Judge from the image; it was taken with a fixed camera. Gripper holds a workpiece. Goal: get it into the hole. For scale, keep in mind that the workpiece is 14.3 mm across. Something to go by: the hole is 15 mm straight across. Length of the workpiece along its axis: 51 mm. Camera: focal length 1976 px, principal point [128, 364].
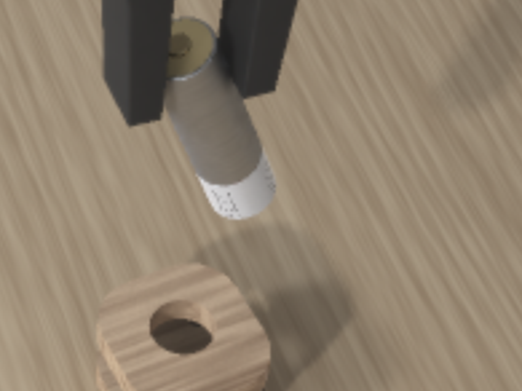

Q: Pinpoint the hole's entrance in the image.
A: [182, 327]
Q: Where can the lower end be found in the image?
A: [243, 190]
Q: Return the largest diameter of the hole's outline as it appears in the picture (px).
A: 67
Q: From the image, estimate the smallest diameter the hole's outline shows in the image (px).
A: 54
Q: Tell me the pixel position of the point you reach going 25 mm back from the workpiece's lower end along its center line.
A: [212, 122]
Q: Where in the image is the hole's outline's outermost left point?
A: [149, 323]
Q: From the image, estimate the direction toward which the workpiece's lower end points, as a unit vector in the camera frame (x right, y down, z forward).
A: [0.29, 0.45, 0.84]
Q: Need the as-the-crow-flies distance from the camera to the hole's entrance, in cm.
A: 43.9 cm
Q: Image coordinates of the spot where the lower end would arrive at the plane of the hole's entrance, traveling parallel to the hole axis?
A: [228, 311]
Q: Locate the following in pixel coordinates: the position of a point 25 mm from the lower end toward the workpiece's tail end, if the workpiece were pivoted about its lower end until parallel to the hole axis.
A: [252, 107]
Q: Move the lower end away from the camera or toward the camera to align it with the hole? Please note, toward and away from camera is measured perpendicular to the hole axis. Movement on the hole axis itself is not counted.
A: toward
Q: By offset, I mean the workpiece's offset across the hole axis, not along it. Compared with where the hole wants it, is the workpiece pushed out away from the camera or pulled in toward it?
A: Pushed out
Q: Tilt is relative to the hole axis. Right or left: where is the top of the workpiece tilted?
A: left
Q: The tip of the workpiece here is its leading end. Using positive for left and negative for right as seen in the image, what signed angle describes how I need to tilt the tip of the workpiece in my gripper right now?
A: 17°
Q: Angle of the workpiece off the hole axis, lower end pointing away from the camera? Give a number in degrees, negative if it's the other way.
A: 9
